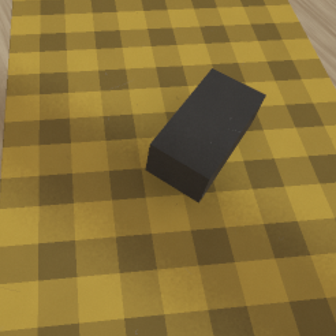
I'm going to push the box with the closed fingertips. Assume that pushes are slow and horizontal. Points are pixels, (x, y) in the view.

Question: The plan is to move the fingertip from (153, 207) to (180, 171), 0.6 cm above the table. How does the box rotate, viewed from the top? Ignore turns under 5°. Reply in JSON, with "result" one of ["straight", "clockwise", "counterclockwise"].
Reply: {"result": "straight"}
